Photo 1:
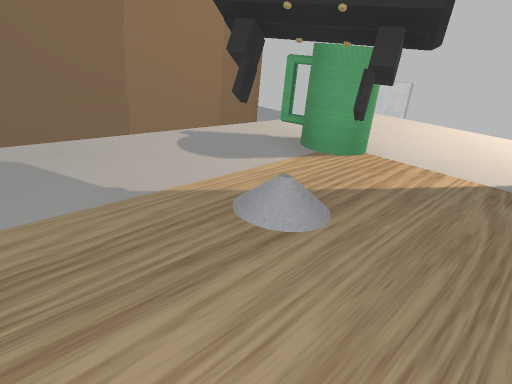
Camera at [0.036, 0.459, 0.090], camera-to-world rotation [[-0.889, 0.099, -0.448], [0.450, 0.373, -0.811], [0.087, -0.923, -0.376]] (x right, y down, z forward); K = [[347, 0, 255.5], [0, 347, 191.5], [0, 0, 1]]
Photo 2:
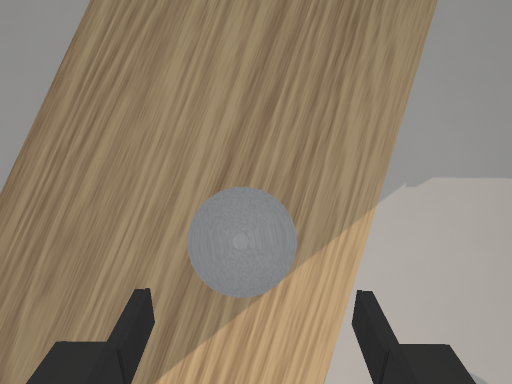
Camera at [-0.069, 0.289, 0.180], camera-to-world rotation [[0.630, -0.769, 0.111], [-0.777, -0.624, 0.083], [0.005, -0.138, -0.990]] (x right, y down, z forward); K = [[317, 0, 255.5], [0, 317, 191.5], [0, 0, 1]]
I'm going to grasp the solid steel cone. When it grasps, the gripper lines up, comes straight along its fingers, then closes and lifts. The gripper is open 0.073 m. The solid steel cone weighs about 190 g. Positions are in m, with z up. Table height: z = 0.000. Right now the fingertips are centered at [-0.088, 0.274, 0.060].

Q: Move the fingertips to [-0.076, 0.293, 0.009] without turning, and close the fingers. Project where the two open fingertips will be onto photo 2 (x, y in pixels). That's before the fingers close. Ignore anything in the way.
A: [172, 241] and [309, 242]

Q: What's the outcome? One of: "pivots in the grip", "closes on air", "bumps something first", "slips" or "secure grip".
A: slips

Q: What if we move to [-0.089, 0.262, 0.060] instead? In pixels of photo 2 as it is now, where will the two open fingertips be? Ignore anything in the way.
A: [176, 329] and [379, 330]
